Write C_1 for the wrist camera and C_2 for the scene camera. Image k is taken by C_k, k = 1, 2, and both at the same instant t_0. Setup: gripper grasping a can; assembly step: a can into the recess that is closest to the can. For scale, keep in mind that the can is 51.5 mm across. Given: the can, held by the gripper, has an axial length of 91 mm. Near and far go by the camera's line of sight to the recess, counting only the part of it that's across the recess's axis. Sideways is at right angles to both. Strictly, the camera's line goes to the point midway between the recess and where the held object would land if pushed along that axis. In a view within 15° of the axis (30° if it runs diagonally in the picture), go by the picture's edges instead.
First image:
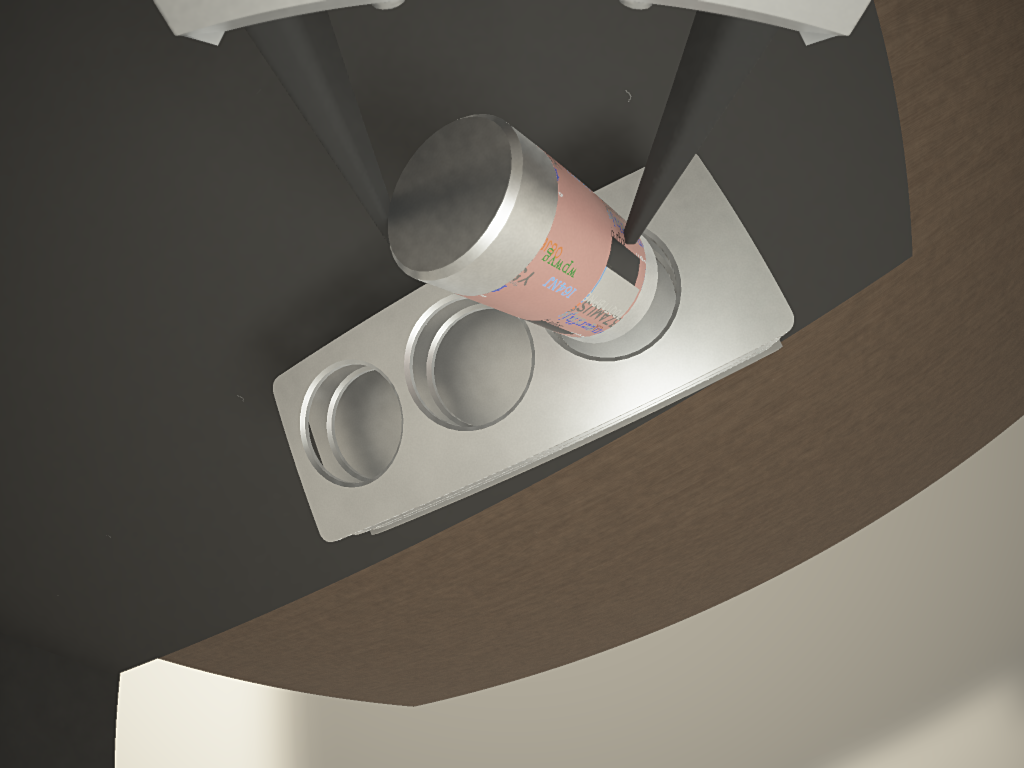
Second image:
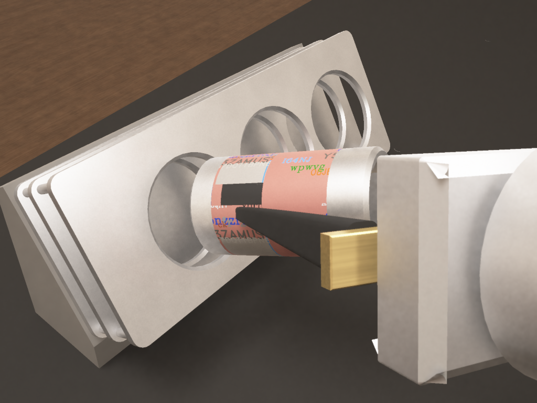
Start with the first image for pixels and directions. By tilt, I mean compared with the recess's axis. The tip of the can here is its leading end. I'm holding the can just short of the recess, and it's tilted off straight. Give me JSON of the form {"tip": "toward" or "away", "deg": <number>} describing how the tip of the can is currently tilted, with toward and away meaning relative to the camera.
{"tip": "toward", "deg": 11}
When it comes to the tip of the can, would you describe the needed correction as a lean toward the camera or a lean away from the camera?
Away
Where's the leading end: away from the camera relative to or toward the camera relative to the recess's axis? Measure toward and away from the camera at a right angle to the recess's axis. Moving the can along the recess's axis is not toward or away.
toward
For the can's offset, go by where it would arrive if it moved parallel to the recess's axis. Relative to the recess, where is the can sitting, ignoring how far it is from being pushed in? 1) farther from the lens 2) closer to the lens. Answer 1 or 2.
2
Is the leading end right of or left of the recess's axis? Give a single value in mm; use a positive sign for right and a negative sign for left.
-1
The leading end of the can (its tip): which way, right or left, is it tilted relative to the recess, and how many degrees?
Right, 17°
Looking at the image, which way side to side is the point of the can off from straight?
Right
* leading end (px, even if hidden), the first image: [601, 282]
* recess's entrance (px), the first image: [606, 287]
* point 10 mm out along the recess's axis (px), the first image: [603, 281]
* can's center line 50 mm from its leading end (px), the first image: [530, 239]
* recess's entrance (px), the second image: [199, 211]
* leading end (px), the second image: [215, 206]
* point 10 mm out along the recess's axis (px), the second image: [210, 210]
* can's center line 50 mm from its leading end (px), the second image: [301, 204]
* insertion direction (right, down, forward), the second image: [-0.67, 0.07, 0.74]
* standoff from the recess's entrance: 14 mm
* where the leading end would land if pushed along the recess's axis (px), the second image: [199, 207]
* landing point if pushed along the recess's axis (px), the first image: [605, 291]
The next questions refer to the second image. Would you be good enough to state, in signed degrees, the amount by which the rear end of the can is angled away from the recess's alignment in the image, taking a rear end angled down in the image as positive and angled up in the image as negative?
+4°
